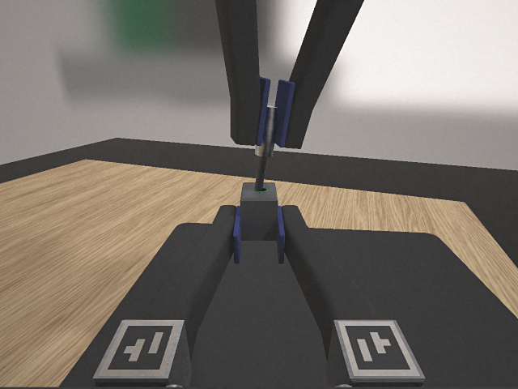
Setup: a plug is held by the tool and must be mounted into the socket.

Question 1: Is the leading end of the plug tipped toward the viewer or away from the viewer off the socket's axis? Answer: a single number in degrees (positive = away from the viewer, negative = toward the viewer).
2

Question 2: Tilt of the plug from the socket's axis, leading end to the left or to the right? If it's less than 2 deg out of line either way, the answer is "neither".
left

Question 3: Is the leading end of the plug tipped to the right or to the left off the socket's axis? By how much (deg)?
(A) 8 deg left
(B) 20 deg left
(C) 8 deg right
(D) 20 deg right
A
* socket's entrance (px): [261, 189]
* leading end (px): [258, 189]
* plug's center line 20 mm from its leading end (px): [264, 150]
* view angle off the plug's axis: 68 deg
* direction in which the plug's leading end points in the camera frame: [-0.14, 0.91, 0.39]
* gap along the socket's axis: 0.3 mm
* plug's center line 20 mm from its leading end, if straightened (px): [258, 149]
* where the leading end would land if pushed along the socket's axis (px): [258, 190]
